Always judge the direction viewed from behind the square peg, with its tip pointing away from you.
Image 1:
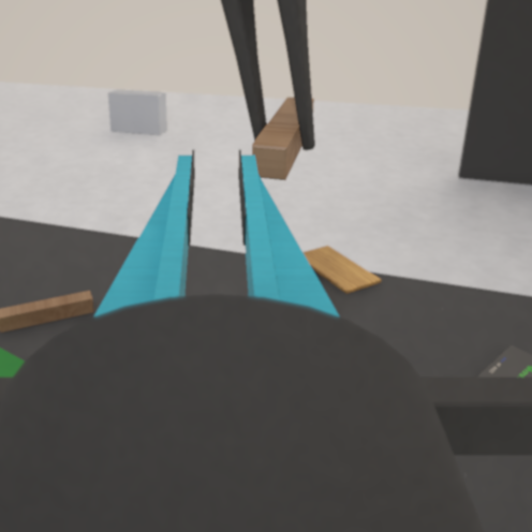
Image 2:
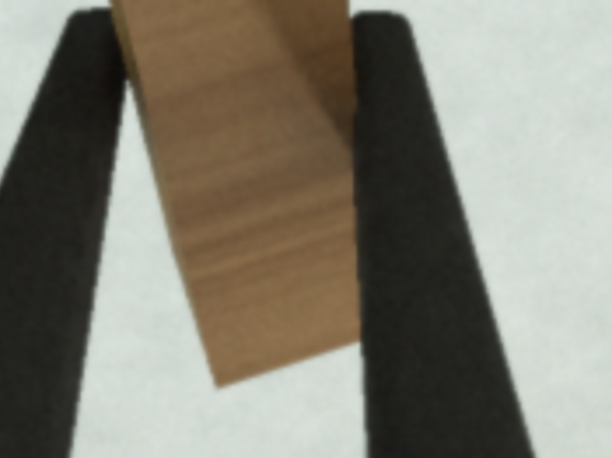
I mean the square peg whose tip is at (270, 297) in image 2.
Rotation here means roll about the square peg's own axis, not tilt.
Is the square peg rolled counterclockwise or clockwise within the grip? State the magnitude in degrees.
18 deg counterclockwise
